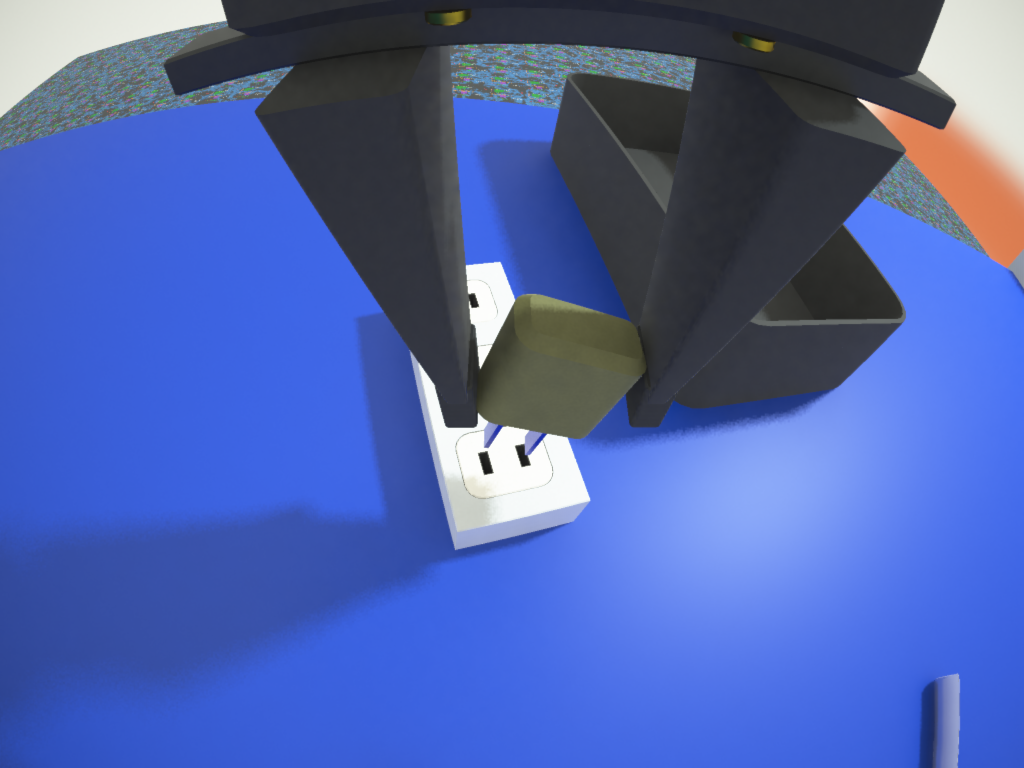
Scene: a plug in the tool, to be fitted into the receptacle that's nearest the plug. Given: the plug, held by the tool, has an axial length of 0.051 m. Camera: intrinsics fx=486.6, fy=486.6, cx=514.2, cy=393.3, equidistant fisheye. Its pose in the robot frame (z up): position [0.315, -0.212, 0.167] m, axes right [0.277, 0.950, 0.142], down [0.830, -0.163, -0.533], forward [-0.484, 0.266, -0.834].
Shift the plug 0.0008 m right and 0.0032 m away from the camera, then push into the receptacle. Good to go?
Not yet. Swing the plug's top 11° left and 7° toward the camera, pivoting on its leading end. Roll it 16° counterclockwise, as seen from its top. Then make that move, and push it straight in.
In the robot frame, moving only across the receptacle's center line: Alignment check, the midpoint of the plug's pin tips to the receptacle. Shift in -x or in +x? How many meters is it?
-x, 0.0024 m
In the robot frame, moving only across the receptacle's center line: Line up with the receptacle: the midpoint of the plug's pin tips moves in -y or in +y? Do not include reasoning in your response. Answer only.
+y
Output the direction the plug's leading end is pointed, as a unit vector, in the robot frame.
[0.01, -0.23, -0.97]
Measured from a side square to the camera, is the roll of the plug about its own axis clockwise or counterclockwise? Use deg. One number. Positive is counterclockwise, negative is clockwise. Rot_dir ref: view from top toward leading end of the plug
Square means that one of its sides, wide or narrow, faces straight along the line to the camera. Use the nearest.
+30
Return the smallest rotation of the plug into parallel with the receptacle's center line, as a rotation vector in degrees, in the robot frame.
[13, 0, 0]
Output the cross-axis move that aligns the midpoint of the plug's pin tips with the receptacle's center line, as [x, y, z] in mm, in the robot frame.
[-2.4, 2.3, 0.0]
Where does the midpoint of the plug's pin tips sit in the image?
(506, 443)
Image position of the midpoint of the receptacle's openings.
(504, 459)
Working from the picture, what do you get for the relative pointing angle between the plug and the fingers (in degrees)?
22°
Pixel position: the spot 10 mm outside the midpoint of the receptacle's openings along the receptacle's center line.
(508, 445)
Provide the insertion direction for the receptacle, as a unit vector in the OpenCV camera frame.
[-0.14, 0.53, 0.83]
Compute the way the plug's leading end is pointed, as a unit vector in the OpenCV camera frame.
[-0.36, 0.56, 0.75]
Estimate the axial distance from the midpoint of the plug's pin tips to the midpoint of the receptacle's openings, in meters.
0.0175 m
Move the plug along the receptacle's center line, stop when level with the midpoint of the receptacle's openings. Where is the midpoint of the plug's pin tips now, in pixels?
(499, 467)
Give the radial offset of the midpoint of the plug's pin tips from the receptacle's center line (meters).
0.0033 m
